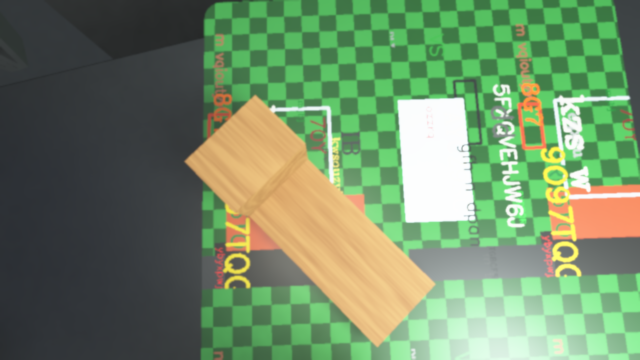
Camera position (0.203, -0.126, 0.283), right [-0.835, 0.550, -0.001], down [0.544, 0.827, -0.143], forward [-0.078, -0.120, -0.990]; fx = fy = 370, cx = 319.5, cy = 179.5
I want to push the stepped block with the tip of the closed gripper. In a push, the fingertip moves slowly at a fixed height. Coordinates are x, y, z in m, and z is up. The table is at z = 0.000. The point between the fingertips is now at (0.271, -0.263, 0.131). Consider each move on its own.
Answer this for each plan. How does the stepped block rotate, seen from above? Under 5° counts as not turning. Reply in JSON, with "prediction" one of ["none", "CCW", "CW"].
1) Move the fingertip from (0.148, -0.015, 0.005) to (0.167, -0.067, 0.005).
{"prediction": "none"}
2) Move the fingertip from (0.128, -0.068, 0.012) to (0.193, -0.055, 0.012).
{"prediction": "CW"}
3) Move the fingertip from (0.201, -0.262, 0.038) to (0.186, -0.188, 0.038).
{"prediction": "CW"}
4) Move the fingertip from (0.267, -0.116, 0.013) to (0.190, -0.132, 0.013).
{"prediction": "CCW"}
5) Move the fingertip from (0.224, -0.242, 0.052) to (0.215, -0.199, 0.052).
{"prediction": "none"}
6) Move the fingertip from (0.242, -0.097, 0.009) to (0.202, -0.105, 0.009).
{"prediction": "CCW"}
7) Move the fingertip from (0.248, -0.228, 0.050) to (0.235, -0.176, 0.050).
{"prediction": "CCW"}
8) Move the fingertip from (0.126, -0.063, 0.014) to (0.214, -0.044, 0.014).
{"prediction": "CW"}
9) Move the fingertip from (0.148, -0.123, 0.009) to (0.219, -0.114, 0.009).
{"prediction": "CW"}
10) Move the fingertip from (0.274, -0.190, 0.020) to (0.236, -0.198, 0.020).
{"prediction": "CW"}
